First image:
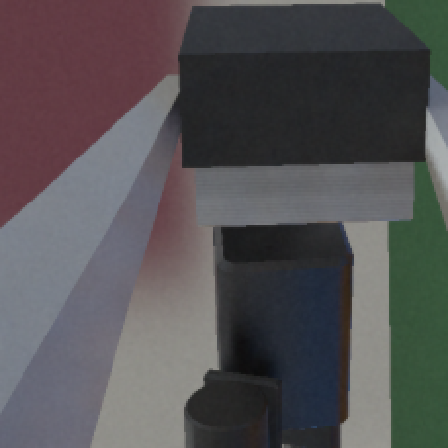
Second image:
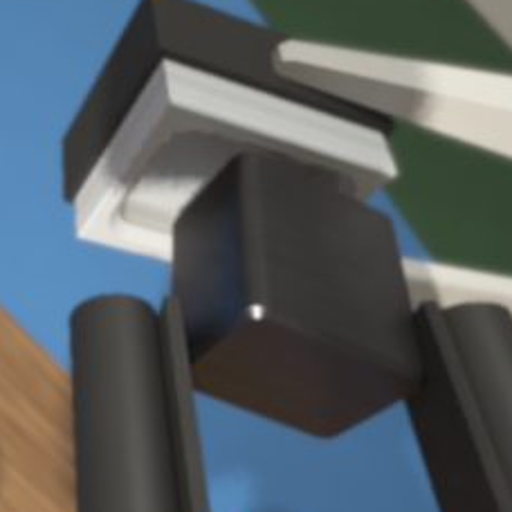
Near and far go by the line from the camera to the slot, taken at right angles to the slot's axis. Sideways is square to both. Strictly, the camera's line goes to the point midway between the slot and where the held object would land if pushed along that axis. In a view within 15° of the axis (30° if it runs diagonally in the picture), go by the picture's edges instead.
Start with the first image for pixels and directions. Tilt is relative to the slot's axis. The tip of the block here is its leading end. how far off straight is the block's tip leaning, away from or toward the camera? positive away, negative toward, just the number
-8°
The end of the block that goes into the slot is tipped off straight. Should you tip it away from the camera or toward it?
away
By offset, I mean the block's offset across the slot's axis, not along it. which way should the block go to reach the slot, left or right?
right
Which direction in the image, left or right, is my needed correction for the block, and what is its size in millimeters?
Right, 2.8 mm
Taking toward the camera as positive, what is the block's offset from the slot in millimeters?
6.1 mm
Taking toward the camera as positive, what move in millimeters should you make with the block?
-6.1 mm
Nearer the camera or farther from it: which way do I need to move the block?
Farther from it.
